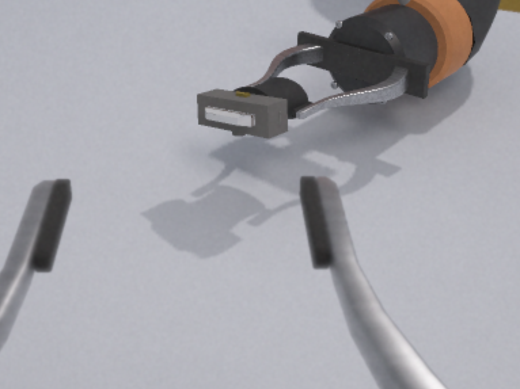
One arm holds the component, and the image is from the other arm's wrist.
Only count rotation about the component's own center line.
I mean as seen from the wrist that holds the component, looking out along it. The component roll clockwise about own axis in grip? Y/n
Yes
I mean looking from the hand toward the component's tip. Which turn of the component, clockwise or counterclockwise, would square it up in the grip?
Counterclockwise
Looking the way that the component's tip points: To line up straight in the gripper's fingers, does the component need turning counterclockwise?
Yes
